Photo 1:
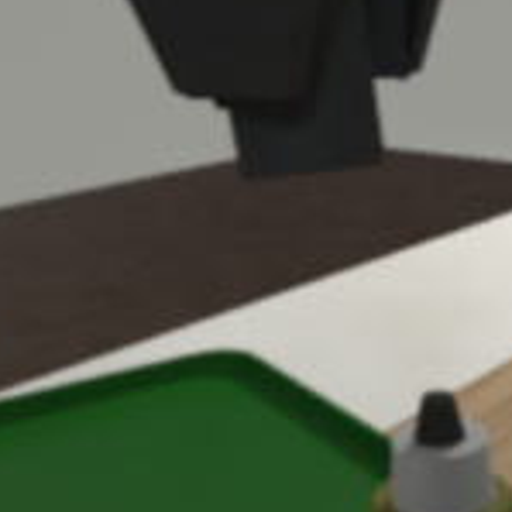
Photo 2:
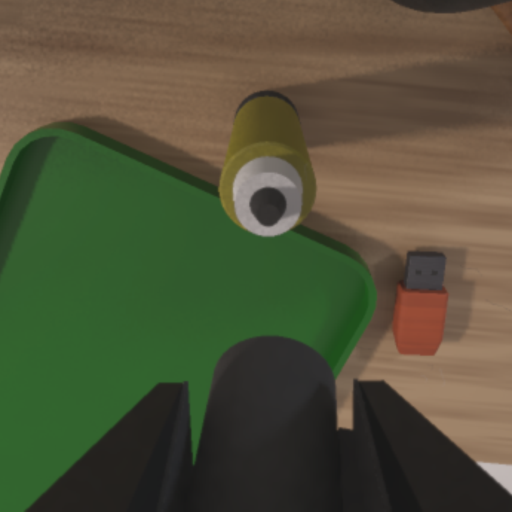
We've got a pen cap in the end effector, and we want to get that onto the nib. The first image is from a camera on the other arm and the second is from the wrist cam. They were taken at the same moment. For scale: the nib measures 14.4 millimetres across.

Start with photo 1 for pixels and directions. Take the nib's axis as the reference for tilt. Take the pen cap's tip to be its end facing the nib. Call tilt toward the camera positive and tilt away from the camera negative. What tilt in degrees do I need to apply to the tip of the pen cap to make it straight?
-8°
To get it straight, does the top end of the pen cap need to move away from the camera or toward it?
Toward
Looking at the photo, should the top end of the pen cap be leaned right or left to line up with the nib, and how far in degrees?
Right, 4°
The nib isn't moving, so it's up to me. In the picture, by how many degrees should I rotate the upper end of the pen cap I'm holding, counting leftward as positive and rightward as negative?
-4°
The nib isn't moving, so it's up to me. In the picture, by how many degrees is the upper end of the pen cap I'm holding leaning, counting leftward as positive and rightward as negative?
4°
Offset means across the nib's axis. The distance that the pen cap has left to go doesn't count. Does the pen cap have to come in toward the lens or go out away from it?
in
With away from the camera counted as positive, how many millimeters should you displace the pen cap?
-8.2 mm
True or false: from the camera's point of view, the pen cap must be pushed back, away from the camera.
False
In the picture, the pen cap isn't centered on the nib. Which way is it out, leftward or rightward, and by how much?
Leftward, 13.1 mm
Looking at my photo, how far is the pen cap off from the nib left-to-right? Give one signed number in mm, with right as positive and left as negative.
-13.1 mm
